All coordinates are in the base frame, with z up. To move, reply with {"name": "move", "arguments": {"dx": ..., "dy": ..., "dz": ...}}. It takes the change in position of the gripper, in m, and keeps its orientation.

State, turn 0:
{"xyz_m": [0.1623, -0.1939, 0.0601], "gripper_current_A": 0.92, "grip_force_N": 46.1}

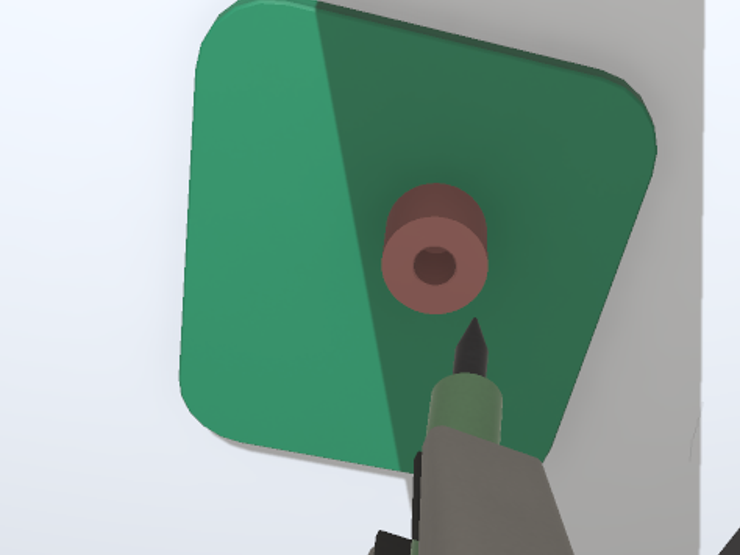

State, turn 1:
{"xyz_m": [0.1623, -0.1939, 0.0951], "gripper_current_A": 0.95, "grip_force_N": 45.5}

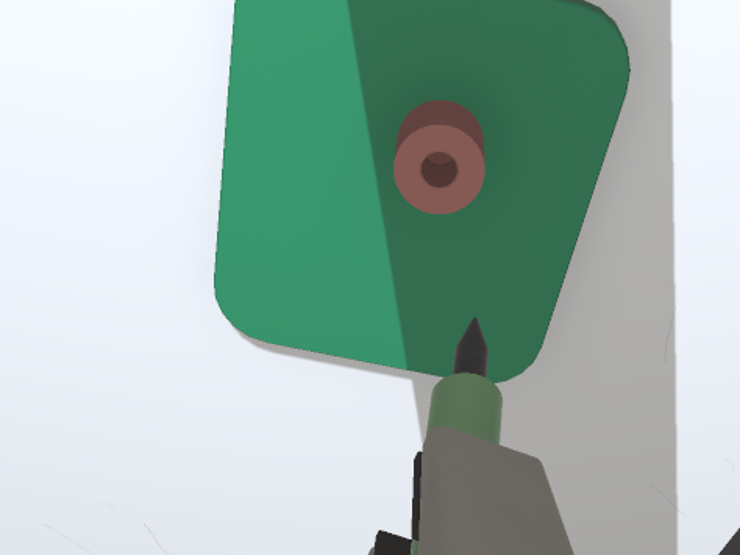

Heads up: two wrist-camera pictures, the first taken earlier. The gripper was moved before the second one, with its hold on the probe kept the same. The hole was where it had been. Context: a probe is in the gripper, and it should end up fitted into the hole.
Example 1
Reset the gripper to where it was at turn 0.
{"name": "move", "arguments": {"dx": 0.0000, "dy": 0.0000, "dz": -0.0350}}
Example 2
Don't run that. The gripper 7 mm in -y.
{"name": "move", "arguments": {"dx": 0.0000, "dy": -0.0070, "dz": 0.0000}}
